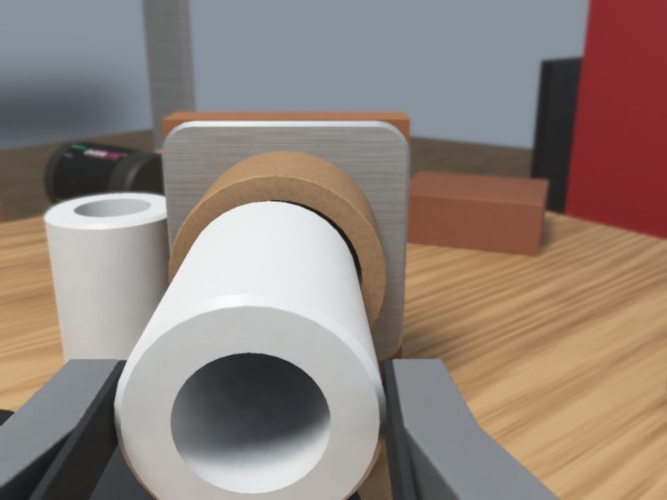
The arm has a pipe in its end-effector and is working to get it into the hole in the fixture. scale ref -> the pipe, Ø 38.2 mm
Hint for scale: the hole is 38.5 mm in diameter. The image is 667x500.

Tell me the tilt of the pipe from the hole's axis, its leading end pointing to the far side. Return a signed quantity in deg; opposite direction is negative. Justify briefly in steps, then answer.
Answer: If it were straight, the pipe would be seen about 22° from end-on
It's seen about 20° from end-on
Its rear end leans 22 - 20 = 2° to the near side, so its leading end points to the far side
So: 2

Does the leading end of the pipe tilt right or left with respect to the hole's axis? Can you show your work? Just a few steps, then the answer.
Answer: Leading end at [270, 285]
50 mm back along its center line: [254, 401]
If it were straight, that would be at [240, 408]
The difference has a component of 11.9 px right
At about 6.73 px/mm, that's 11.9 / 6.73 = 1.8 mm
Its rear end leans asin(1.8 / 50) = 2° that way, so its leading end points left
So: Left

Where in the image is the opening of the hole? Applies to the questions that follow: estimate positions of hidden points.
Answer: [277, 282]

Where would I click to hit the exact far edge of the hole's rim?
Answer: [260, 355]

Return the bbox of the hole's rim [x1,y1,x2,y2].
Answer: [193, 200, 361, 357]

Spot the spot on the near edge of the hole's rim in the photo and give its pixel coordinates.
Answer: [296, 202]

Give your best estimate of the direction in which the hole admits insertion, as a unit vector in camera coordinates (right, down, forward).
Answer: [0.00, -0.31, 0.95]

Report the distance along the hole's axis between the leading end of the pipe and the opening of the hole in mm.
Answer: 4.4 mm

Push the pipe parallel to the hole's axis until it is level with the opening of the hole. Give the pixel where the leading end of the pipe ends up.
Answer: [272, 278]
